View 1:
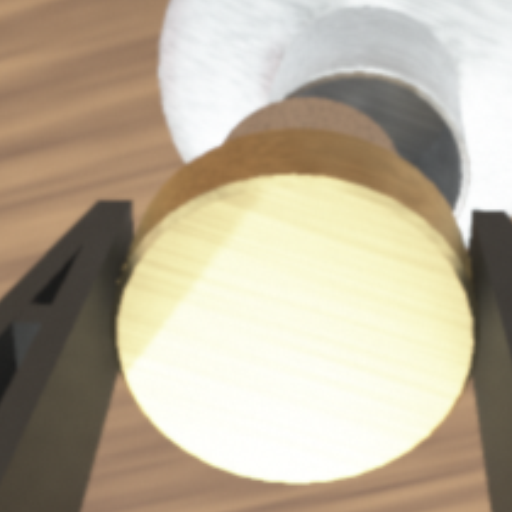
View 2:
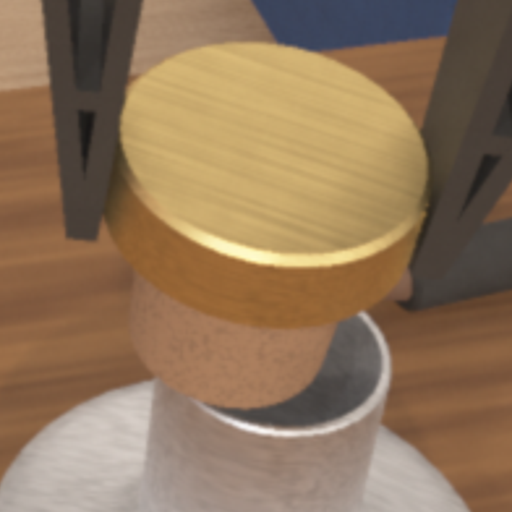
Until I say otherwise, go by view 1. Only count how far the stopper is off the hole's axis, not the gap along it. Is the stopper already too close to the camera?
No
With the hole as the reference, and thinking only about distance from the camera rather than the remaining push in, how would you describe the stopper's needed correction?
Closer to the camera
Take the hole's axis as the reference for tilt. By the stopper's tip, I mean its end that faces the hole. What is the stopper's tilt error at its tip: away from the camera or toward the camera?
The tip is off by 4° toward the camera.
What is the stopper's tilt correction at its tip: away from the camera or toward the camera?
The tip needs 4° away from the camera.
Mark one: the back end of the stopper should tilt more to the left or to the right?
left
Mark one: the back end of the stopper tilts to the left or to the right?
right
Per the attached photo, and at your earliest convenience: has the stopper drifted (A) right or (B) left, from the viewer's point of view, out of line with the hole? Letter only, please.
B
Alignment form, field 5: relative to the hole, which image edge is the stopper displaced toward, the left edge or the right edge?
Left edge
